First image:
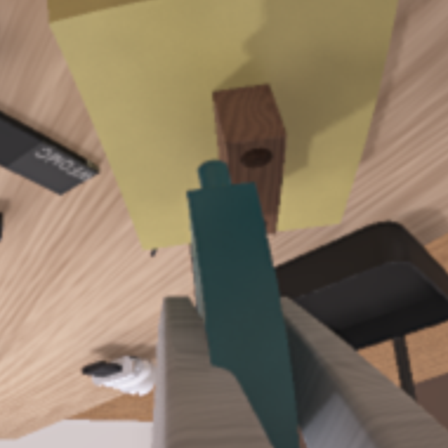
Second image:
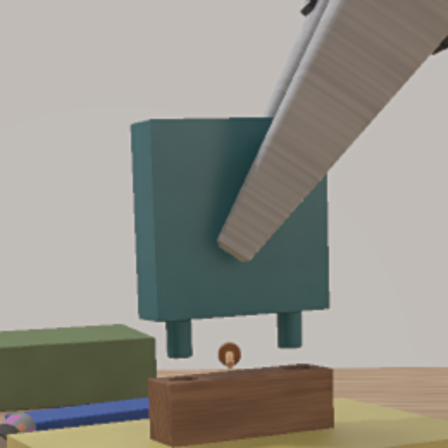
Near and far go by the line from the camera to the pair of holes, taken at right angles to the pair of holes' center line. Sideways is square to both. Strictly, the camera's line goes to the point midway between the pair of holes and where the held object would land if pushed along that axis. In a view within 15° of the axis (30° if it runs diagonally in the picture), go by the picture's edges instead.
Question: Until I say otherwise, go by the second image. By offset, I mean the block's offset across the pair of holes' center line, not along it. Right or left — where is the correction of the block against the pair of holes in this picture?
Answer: Right
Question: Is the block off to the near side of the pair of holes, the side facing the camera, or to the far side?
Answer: far
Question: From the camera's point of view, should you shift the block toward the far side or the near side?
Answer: The near side
